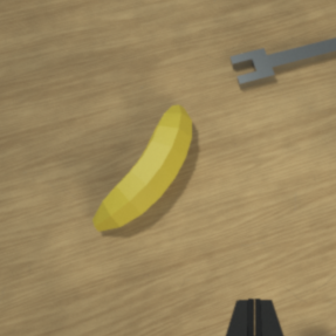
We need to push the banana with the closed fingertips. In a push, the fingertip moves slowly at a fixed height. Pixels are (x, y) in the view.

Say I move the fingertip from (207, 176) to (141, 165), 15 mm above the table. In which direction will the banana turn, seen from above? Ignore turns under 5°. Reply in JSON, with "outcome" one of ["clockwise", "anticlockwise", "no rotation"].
{"outcome": "no rotation"}
